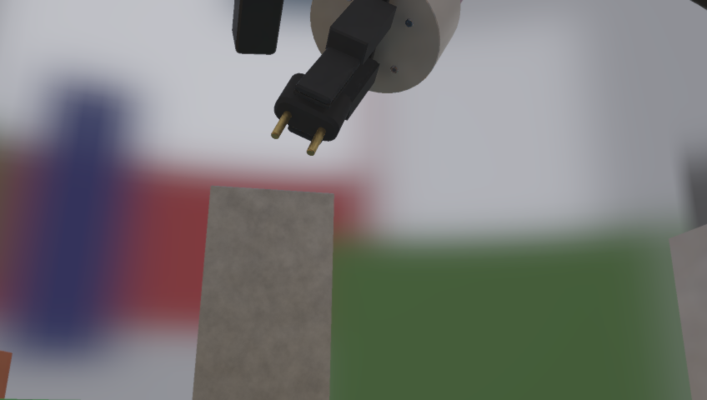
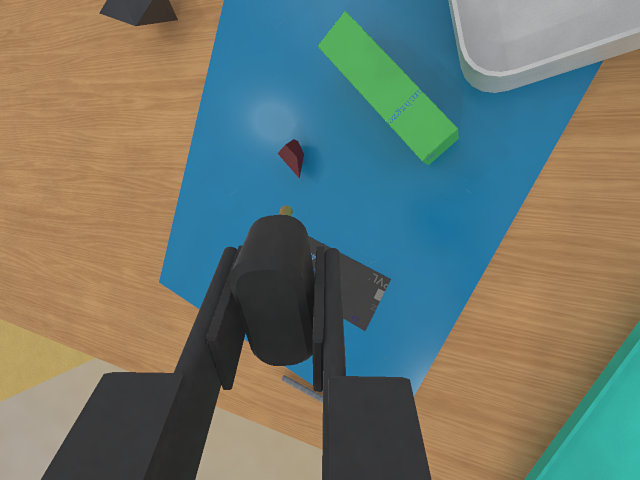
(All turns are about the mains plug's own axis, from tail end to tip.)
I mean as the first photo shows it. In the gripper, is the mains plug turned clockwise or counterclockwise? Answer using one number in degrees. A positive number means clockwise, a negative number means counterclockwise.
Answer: 7
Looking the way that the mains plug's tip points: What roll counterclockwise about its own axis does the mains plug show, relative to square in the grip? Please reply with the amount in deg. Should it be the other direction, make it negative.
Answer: 7
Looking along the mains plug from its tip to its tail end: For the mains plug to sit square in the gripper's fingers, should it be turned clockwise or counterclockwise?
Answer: counterclockwise
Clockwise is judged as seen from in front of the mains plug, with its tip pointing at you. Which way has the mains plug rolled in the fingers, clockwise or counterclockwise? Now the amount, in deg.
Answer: 7° clockwise
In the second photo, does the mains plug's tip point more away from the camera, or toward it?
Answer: away
